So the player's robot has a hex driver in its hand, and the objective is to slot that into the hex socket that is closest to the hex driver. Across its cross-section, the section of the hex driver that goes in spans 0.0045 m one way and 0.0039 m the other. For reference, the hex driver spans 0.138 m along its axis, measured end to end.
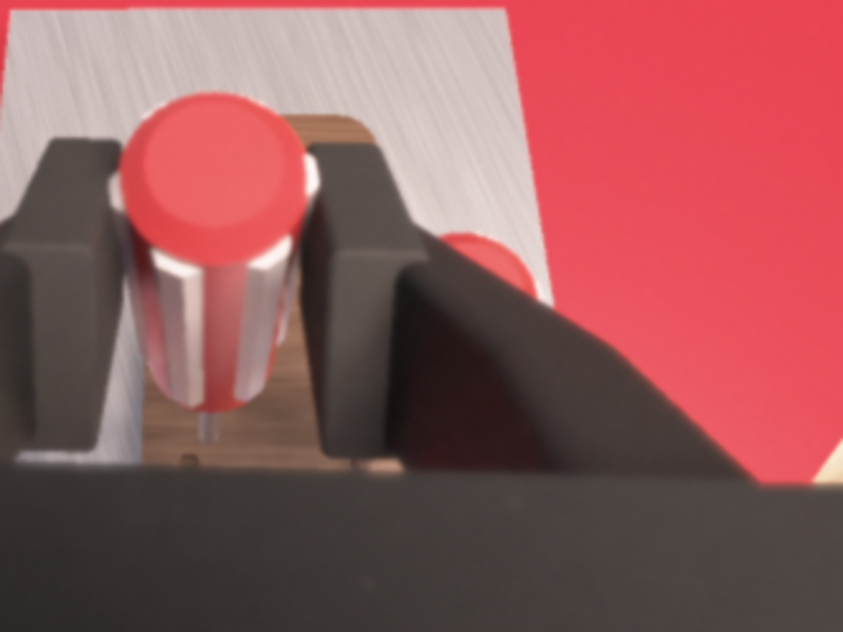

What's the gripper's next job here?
Shift the hex driver 4.8 mm to the left and 2.6 mm toward the top of the picture. Then guide it straight in.
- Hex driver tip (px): (209, 436)
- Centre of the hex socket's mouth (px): (189, 462)
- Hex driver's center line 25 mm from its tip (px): (209, 409)

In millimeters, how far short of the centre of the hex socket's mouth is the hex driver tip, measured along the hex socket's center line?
Can't tell exactly from nearly end-on: roughly 30 to 60 mm. A look from the side would help.
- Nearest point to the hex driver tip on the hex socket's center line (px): (187, 424)
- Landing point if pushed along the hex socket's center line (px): (208, 473)
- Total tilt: 0 deg
